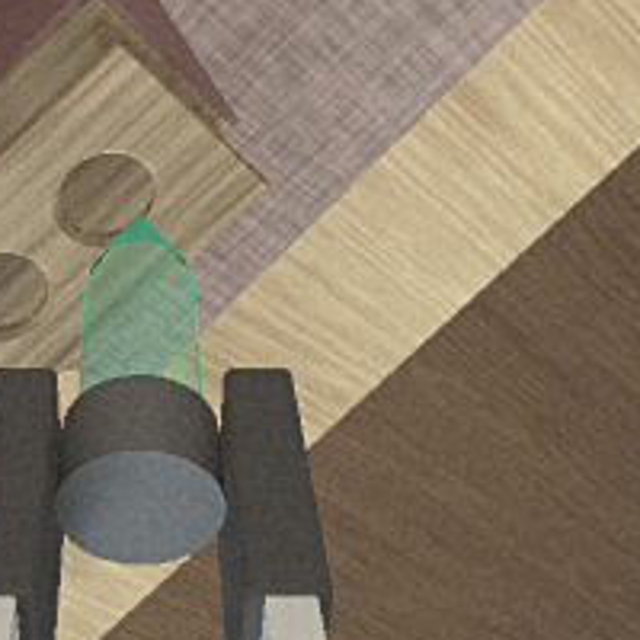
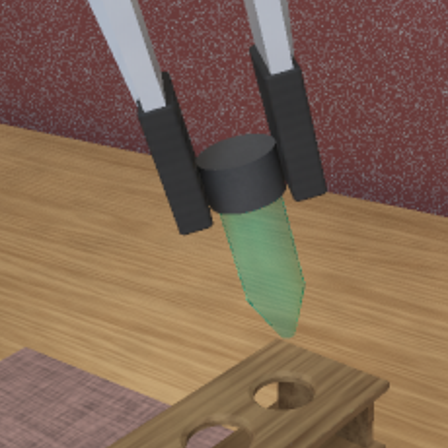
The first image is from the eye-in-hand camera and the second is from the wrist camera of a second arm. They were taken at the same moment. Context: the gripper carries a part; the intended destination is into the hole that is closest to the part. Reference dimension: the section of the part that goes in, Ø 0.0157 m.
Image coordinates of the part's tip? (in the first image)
[140, 227]
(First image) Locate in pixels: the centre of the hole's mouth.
[108, 199]
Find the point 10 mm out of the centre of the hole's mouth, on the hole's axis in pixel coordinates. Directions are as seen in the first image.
[119, 231]
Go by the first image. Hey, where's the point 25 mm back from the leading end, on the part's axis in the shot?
[140, 337]
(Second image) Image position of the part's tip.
[288, 334]
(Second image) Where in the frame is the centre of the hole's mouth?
[283, 389]
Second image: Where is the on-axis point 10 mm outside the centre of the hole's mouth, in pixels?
[282, 359]
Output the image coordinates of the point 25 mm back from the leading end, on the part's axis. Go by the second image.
[265, 254]
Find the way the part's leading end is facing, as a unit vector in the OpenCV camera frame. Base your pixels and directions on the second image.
[0.22, 0.74, 0.63]
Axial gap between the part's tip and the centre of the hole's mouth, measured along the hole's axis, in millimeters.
15.2 mm
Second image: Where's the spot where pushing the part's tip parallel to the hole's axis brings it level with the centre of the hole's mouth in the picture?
[289, 381]
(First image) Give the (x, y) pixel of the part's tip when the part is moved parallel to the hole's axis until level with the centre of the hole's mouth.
[121, 178]
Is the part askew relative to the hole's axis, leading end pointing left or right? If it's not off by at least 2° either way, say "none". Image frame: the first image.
Right
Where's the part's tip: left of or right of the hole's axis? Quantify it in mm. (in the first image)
3.4 mm right
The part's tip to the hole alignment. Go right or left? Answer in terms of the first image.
Left
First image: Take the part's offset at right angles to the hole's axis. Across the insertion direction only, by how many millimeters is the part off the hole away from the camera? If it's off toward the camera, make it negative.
-3.1 mm
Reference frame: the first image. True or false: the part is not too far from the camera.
True
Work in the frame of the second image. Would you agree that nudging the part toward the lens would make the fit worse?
No
